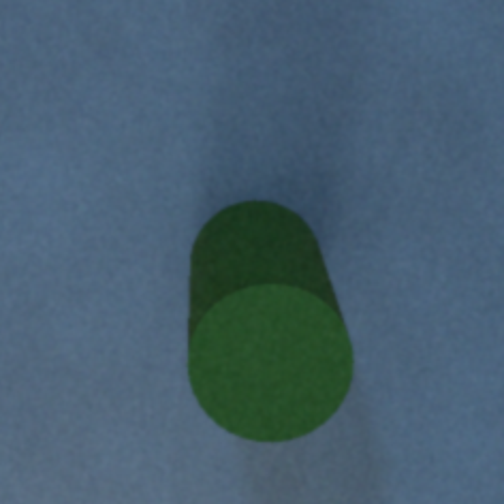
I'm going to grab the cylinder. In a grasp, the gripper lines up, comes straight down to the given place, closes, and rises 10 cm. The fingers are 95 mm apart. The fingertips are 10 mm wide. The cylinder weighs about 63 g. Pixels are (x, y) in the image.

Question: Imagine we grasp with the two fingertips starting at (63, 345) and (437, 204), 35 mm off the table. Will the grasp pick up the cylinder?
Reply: Yes
